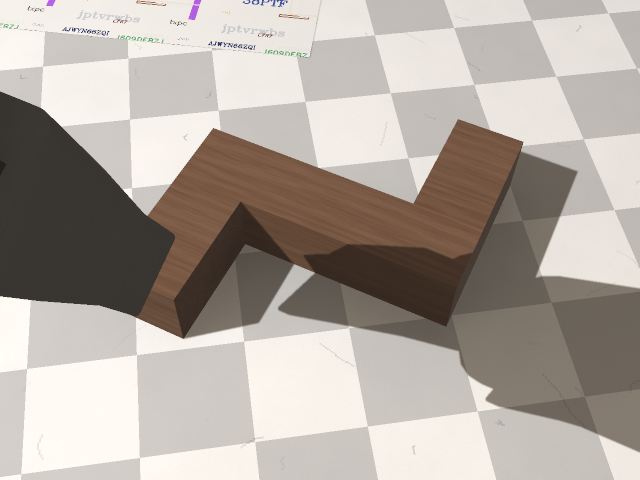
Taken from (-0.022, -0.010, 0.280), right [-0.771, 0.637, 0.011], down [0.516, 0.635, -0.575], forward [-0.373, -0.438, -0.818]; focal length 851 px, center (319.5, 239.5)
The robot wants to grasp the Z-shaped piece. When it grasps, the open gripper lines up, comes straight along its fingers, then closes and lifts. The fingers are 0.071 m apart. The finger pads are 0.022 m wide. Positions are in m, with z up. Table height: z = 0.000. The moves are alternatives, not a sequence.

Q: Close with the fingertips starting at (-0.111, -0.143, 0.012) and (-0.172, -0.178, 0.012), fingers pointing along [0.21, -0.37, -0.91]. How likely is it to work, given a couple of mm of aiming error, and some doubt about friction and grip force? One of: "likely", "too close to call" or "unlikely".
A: likely

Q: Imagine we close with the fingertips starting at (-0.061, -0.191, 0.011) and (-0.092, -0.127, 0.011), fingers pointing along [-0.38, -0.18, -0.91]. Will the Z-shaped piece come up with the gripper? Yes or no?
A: Yes

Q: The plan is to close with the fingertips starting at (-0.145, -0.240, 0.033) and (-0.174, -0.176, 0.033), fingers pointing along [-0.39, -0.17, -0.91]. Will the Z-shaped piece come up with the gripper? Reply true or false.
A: false

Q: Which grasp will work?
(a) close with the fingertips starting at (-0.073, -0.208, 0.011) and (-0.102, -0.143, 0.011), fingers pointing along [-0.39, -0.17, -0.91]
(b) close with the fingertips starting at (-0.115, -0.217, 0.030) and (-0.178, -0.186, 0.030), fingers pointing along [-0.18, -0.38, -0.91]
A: (a)

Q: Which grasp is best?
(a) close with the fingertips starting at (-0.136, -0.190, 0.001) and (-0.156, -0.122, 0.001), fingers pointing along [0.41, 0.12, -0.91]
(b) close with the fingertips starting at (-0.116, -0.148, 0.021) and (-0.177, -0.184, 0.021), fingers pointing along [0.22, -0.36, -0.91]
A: (b)

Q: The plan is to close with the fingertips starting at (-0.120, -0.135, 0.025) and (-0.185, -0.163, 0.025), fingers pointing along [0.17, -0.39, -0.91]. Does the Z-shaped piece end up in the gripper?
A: Yes

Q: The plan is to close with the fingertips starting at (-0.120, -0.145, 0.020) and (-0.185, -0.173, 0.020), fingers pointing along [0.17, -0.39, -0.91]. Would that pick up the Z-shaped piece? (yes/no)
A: yes
